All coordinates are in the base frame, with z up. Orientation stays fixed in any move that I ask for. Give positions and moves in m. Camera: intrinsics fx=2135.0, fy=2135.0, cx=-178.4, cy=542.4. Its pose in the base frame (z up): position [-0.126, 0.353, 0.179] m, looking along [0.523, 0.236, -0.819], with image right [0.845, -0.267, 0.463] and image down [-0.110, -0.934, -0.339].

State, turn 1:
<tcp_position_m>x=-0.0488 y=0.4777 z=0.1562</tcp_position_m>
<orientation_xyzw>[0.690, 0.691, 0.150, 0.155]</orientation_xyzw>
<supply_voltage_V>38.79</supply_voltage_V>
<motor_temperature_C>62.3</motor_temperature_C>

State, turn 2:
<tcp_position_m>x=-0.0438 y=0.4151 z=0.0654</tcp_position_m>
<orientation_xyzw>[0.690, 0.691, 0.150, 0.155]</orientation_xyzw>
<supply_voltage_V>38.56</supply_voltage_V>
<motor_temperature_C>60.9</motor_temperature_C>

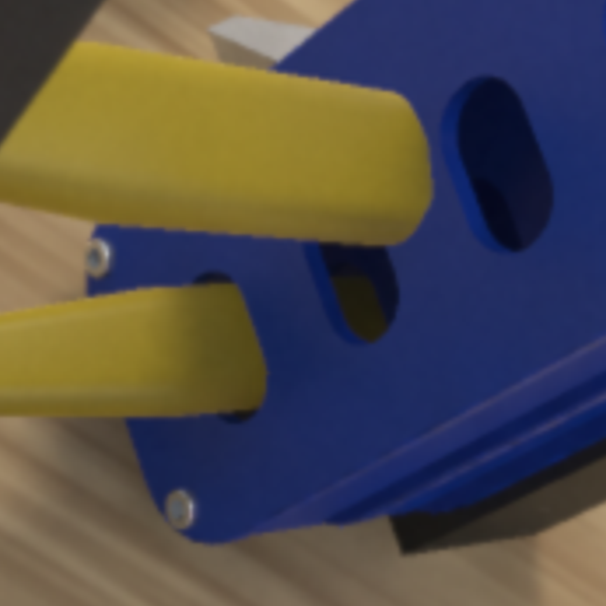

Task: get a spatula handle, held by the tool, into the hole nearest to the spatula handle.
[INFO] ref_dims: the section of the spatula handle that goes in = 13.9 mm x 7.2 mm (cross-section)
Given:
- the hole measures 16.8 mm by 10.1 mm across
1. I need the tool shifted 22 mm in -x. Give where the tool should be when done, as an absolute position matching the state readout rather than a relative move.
x=-0.0658 y=0.4151 z=0.0654
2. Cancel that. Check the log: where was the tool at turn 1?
x=-0.0488 y=0.4777 z=0.1562
